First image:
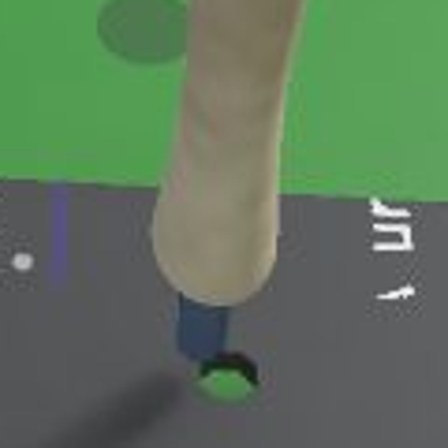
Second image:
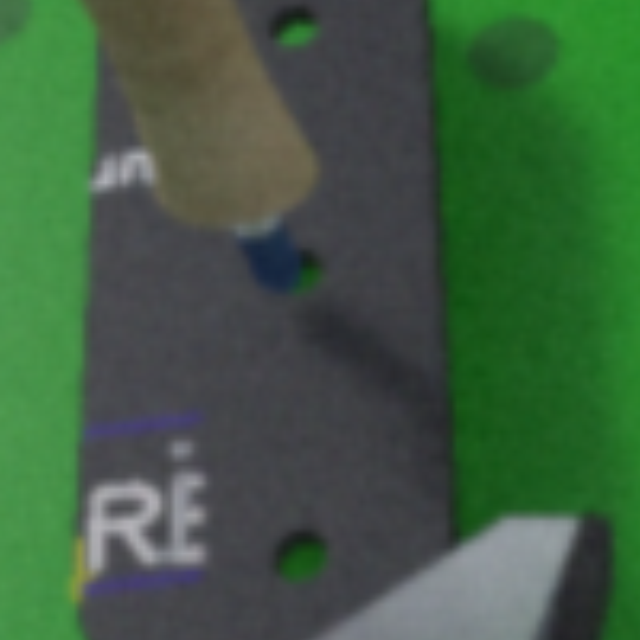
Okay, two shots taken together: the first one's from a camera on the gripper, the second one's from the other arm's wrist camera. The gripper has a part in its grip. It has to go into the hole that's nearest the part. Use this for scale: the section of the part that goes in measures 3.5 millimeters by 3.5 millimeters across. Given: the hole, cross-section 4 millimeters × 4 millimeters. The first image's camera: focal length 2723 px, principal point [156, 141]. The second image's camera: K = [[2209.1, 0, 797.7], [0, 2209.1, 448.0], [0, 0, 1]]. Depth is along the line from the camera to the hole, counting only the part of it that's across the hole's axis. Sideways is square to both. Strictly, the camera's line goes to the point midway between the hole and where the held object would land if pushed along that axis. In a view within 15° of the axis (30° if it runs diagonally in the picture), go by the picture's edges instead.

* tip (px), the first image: [199, 348]
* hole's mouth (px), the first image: [228, 374]
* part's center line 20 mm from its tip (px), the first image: [222, 173]
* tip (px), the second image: [282, 280]
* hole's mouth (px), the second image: [297, 271]
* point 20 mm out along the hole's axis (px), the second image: [230, 115]
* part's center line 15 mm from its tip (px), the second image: [232, 166]
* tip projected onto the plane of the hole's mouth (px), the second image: [289, 296]
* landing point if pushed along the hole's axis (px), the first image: [196, 365]

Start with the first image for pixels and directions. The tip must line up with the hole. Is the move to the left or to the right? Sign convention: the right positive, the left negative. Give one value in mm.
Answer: 2.4

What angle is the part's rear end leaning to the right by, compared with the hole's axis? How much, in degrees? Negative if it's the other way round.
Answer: 0

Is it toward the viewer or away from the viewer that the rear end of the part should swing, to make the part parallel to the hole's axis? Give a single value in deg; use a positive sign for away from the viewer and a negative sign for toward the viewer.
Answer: 0

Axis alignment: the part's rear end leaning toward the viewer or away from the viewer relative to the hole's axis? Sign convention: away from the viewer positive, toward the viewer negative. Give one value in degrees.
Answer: 0

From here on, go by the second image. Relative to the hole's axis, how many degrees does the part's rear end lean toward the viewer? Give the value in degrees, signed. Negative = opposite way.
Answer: 0

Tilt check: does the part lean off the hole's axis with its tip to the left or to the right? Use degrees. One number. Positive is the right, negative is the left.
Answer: 0
